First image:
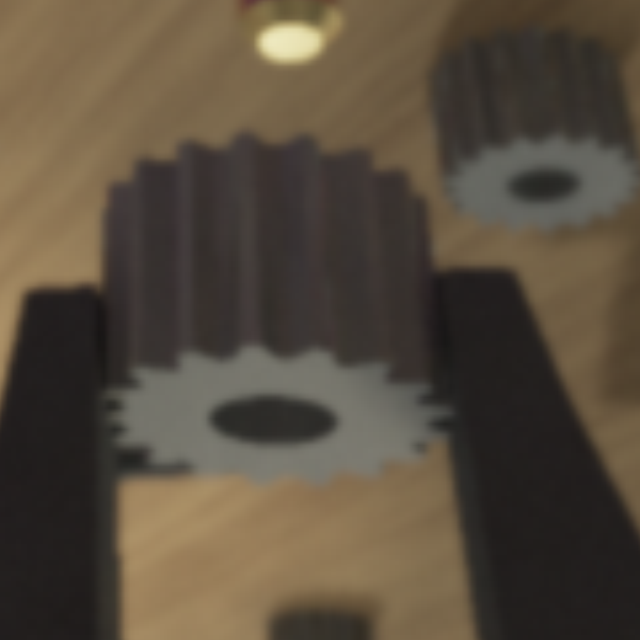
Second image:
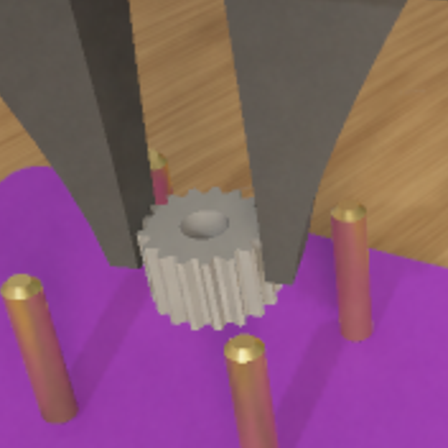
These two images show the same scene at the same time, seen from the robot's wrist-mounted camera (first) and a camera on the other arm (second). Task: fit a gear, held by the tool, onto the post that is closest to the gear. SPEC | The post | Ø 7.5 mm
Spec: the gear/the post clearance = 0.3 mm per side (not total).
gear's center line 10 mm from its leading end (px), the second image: [208, 243]
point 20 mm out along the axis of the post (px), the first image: [314, 311]
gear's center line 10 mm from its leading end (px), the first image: [270, 359]
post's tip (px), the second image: [243, 341]
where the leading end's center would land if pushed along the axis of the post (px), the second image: [226, 344]

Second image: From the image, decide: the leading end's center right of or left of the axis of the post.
left

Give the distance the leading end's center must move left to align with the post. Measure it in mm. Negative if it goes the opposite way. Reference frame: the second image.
-3.0
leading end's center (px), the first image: [264, 213]
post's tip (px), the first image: [291, 42]

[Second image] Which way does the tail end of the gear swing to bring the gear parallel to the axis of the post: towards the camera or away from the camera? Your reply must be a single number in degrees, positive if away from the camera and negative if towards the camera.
0
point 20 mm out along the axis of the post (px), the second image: [229, 254]
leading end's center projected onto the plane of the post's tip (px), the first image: [252, 51]
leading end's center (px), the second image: [217, 289]
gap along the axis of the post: 12.7 mm
